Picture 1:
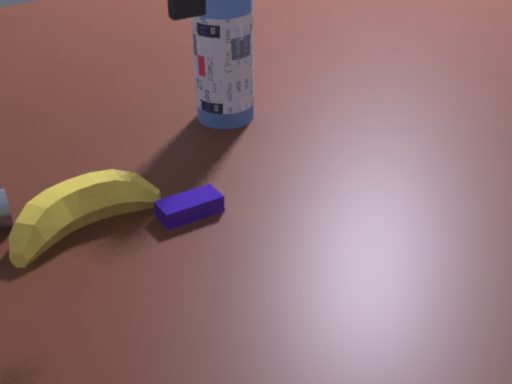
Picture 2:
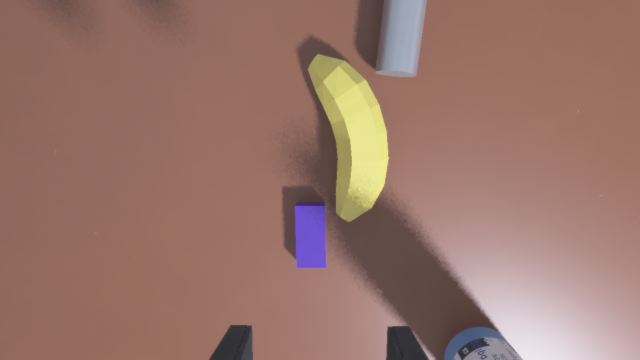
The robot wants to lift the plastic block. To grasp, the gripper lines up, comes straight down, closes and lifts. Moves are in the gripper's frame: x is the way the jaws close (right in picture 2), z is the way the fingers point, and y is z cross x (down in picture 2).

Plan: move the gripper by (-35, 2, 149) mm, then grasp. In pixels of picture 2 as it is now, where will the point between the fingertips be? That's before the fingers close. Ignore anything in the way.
(273, 233)

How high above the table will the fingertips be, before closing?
6 mm

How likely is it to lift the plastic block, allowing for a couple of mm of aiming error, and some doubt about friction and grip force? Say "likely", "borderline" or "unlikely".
unlikely

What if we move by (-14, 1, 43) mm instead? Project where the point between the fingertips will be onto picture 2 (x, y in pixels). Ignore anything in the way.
(290, 299)

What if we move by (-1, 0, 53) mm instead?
(317, 288)

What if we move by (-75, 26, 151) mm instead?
(222, 262)
